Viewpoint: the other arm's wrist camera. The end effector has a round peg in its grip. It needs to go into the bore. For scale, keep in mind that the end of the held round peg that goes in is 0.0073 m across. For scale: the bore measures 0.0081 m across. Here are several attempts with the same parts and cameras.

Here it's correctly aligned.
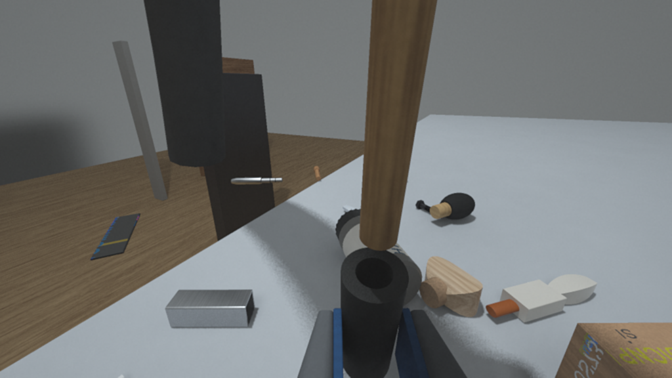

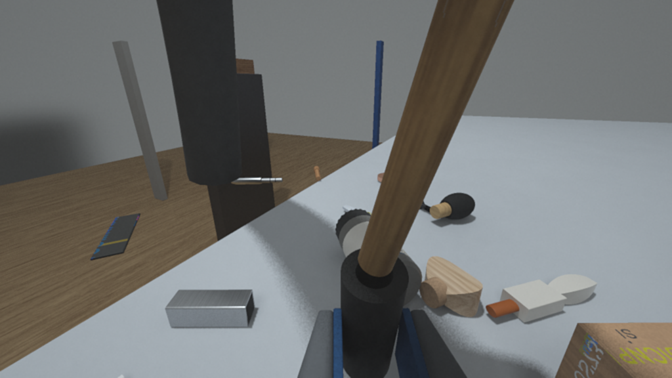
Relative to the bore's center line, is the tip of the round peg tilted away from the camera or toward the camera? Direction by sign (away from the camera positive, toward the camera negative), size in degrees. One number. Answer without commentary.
1.5
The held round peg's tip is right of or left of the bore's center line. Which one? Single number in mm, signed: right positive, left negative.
0
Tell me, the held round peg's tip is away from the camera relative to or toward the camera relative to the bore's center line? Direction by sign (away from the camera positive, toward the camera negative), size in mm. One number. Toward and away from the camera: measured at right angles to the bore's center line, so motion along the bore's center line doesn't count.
0
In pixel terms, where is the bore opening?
(374, 272)
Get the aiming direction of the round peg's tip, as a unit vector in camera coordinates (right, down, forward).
[-0.14, 0.79, 0.60]
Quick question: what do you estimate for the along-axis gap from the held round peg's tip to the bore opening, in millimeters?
3 mm

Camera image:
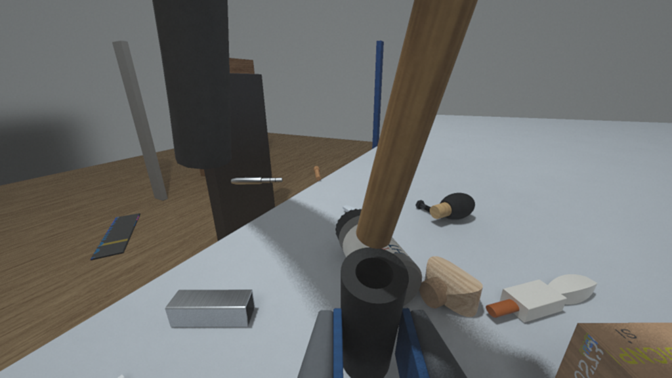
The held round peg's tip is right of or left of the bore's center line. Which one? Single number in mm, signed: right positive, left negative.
-1
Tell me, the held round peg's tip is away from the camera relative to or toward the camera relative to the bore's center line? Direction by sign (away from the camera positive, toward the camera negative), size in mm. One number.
3
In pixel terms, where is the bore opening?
(374, 272)
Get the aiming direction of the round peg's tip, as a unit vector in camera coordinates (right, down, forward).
[-0.13, 0.82, 0.56]
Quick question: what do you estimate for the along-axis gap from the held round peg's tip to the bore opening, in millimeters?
7 mm

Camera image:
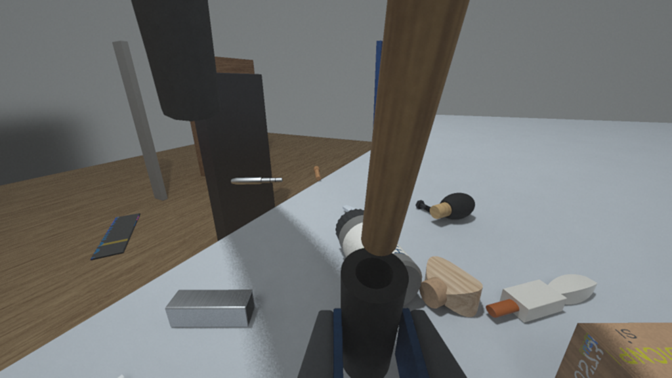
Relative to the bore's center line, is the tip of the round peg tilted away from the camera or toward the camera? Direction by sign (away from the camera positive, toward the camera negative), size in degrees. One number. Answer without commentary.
11.8
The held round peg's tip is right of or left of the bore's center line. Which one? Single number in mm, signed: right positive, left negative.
0
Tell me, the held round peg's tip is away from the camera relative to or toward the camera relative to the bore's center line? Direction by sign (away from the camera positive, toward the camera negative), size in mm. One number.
2
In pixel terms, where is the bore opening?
(374, 272)
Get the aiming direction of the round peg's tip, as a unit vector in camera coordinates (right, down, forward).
[0.02, 0.70, 0.71]
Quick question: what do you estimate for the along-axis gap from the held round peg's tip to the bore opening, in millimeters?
8 mm

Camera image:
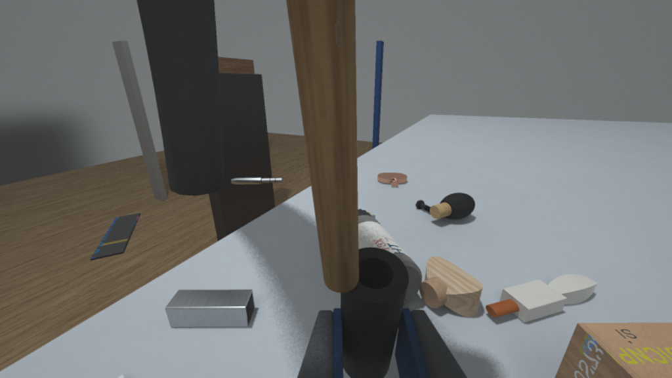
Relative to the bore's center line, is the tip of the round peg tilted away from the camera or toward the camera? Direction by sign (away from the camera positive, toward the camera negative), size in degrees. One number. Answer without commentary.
1.4
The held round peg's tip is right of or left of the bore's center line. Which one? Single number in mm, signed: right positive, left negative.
-7
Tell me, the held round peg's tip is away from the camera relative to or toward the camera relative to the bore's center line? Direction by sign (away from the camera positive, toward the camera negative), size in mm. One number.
-3
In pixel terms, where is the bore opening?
(374, 272)
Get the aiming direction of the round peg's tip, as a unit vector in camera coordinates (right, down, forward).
[0.07, 0.82, 0.57]
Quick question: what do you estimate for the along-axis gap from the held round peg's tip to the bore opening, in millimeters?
0 mm
